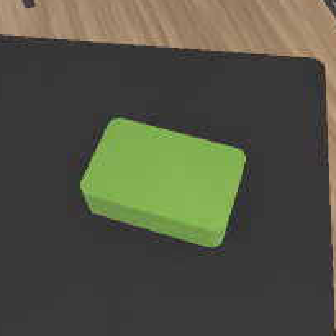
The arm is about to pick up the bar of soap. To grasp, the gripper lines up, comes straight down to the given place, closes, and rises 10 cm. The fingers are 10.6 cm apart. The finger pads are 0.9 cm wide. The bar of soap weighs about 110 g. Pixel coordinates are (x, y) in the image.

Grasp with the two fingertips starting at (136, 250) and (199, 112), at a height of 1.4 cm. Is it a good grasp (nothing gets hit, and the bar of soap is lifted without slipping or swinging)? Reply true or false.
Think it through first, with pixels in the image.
Way in: clear.
The fingers overlap it by 1.2 cm from their tips.
Width at the pads: 5.7 cm
Once gripped, the pads press on it head-on.
Weight: about 110 g
Center of mass: (164, 181), 0.2 cm horizontally from the middle of where it's gripped
The pads can hold that.
Answer: true
